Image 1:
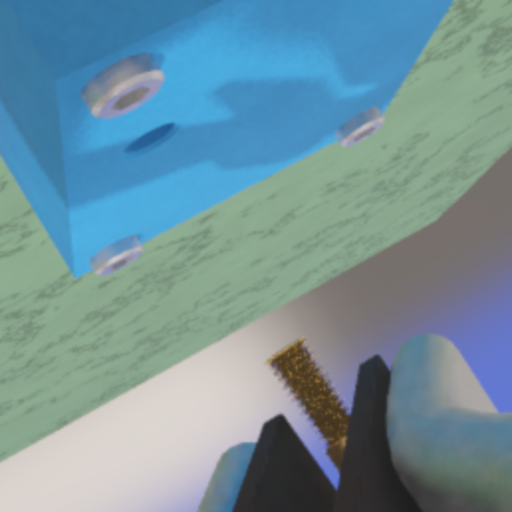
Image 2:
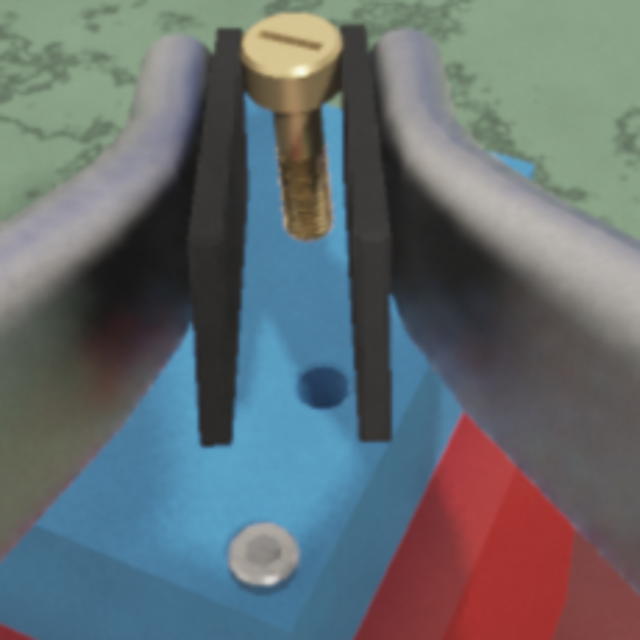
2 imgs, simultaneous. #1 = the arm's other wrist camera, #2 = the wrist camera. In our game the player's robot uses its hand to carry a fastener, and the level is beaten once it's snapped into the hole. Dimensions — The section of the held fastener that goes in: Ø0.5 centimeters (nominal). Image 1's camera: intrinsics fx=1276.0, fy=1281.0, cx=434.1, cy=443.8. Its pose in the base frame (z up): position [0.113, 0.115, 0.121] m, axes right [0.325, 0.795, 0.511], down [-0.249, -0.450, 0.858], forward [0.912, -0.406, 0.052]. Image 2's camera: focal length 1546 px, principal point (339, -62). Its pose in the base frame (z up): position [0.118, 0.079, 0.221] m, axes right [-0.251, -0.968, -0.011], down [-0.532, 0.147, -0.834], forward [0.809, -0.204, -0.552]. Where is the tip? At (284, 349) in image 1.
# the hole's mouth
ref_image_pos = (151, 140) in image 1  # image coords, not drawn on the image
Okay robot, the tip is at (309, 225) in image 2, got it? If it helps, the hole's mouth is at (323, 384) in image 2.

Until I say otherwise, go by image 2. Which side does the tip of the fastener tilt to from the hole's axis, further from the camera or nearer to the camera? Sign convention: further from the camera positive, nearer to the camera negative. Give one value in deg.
-1

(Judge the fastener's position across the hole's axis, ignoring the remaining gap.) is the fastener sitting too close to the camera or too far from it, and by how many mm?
too close to the camera, 1.0 mm

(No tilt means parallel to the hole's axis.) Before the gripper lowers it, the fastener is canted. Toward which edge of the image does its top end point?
Left

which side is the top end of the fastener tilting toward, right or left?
left
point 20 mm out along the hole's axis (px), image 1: (253, 312)
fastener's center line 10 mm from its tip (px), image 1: (339, 431)
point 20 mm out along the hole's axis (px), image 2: (319, 253)
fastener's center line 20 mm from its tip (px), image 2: (292, 67)
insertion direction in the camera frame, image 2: [0.01, 0.83, 0.55]
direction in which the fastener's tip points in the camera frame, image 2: [0.07, 0.84, 0.54]
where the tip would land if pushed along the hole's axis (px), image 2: (314, 392)
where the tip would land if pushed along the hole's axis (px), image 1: (155, 134)

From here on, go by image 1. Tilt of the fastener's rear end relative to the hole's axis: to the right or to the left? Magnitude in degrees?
right, 3°
